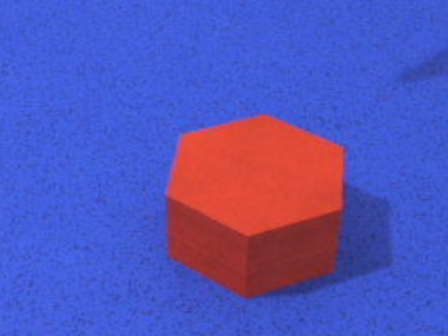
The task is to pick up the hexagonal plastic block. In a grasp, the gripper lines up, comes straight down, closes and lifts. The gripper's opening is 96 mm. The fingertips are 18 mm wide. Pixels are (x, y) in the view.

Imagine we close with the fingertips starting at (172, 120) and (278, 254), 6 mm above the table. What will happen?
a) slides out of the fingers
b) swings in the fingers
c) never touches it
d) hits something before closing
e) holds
d
